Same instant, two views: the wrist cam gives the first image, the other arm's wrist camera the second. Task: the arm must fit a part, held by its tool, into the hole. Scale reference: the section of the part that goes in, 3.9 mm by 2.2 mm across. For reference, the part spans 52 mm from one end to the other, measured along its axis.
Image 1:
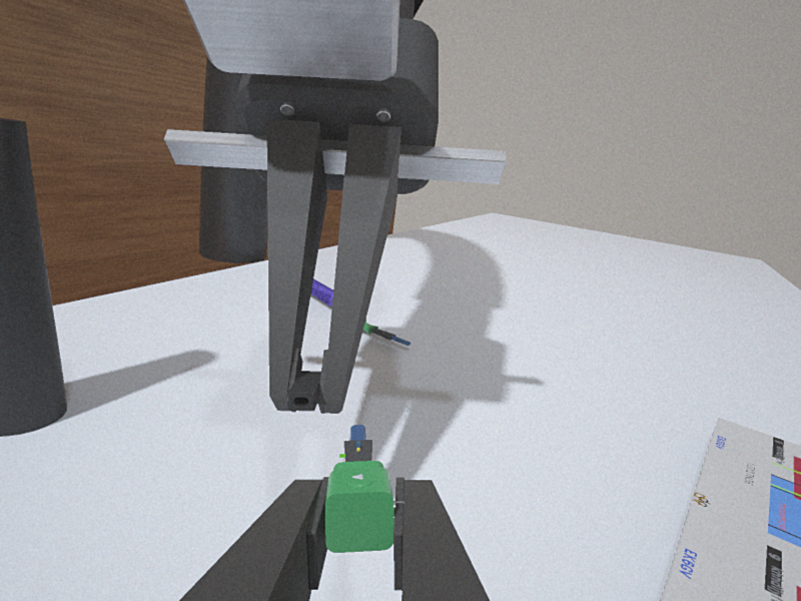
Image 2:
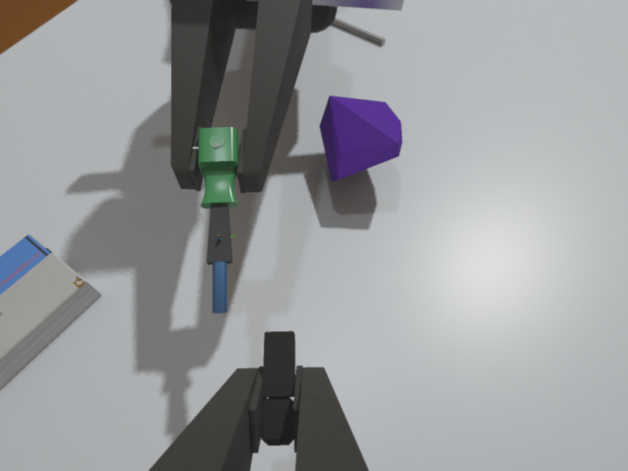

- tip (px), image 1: [357, 428]
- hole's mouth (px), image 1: [301, 401]
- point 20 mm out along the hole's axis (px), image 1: [287, 428]
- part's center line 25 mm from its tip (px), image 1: [358, 462]
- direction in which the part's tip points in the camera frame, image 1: [-0.09, -0.04, 1.00]
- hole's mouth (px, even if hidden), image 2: [280, 333]
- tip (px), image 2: [219, 312]
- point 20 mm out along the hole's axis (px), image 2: [280, 255]
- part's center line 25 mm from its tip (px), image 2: [219, 222]
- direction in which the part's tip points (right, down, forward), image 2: [0.08, 0.94, -0.33]
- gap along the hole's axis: 6.4 mm
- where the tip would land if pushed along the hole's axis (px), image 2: [218, 338]
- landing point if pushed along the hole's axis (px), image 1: [359, 420]
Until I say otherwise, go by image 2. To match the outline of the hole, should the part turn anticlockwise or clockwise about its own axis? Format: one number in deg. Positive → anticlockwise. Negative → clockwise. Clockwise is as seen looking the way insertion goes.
-2.6
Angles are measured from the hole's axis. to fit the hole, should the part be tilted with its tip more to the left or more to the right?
left
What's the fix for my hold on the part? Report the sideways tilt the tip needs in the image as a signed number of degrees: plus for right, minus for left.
-3.7°
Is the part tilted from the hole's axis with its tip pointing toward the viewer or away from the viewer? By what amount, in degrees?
4.0° away
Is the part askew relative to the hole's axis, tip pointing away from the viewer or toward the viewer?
away
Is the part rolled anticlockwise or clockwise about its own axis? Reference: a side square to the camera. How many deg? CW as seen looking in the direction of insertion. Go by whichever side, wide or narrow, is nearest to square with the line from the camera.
Can't tell exactly from this view: somewhere between 34.0° clockwise and 3.0° clockwise. A closer look or another angle would help.
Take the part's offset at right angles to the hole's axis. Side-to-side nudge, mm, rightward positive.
15.0 mm
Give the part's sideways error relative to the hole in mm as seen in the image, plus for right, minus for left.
-15.0 mm
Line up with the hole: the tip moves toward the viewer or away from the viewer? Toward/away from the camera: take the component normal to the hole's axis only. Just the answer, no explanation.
toward
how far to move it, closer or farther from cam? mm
closer, 6.9 mm
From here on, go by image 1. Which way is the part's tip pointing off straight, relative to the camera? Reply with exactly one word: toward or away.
away
